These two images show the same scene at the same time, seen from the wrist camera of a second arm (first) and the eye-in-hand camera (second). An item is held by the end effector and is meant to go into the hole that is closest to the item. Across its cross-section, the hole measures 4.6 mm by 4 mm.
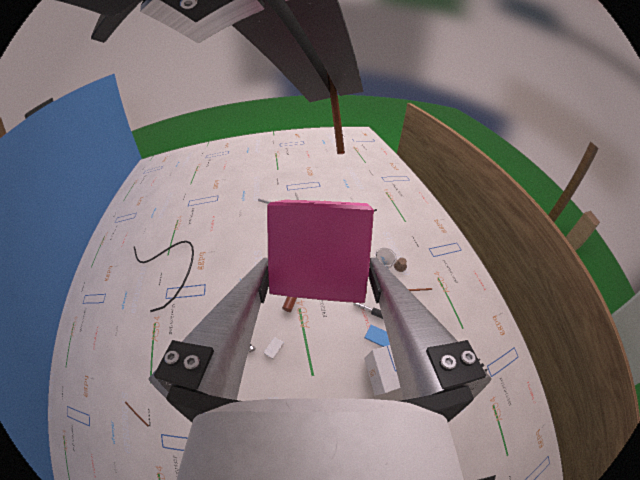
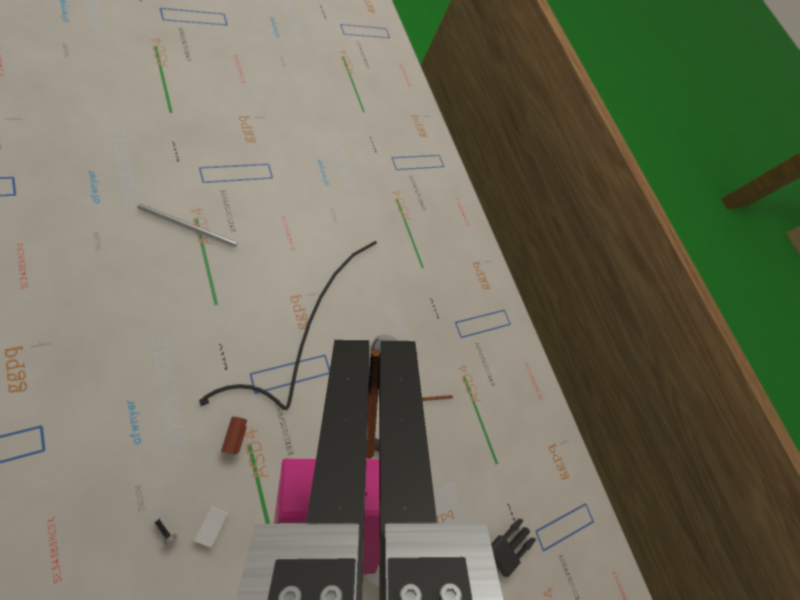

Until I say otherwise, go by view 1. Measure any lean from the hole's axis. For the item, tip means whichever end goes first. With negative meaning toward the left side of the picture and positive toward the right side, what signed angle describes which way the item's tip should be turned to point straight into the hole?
-8°
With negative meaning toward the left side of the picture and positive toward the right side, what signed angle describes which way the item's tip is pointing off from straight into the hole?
+8°
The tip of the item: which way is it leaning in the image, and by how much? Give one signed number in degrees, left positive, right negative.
-8°
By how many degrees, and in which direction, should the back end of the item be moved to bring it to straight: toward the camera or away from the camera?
2°, toward the camera
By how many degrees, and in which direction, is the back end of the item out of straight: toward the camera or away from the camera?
2°, away from the camera
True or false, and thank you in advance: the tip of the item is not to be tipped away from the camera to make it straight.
False
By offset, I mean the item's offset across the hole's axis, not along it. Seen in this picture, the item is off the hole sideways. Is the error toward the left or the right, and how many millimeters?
Toward the left, 1.7 mm
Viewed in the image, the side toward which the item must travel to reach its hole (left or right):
Right
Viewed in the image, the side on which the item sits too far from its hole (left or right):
Left
